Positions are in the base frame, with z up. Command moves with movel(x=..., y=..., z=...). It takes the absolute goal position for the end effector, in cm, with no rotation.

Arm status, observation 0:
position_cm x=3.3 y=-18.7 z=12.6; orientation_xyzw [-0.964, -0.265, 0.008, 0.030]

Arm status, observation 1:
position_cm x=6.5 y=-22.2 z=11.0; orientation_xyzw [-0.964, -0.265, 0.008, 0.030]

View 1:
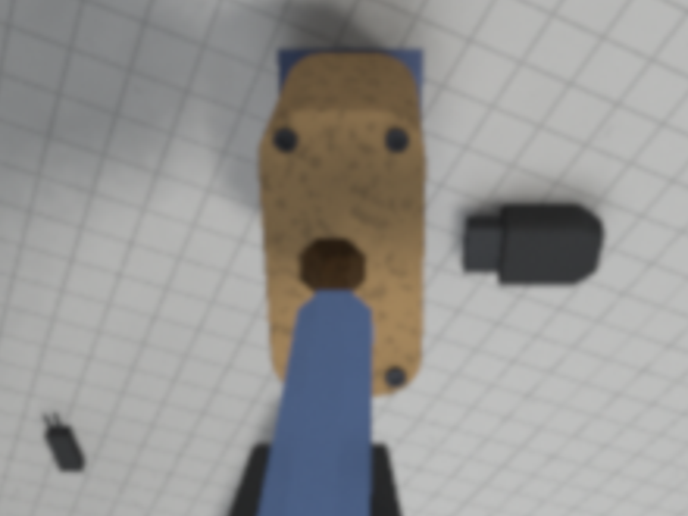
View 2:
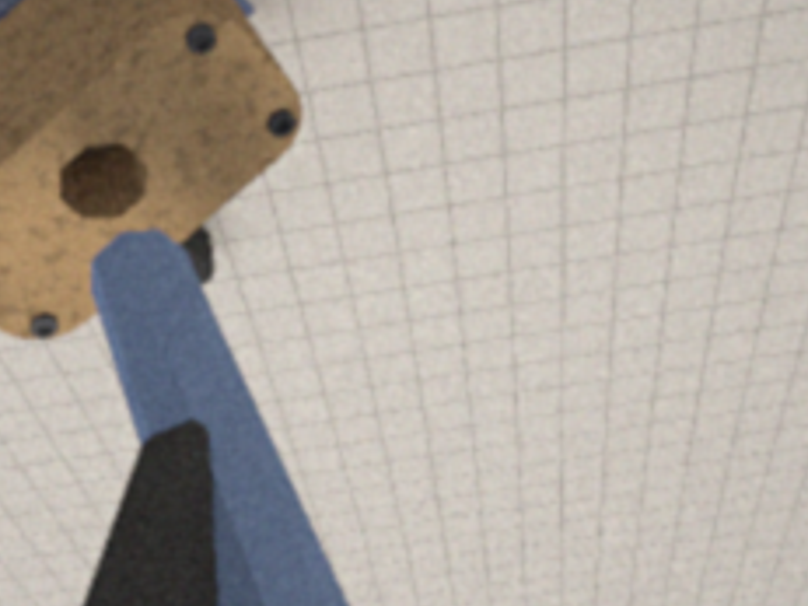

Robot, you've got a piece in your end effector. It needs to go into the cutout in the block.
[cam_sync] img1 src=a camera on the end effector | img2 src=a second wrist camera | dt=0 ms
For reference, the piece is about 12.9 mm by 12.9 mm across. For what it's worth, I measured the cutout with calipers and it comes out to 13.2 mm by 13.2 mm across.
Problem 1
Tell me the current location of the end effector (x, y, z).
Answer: x=6.5 y=-22.2 z=11.0
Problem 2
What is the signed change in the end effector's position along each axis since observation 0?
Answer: x=3.2 y=-3.5 z=-1.6
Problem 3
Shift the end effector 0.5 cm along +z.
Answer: movel(x=6.5, y=-22.2, z=11.5)
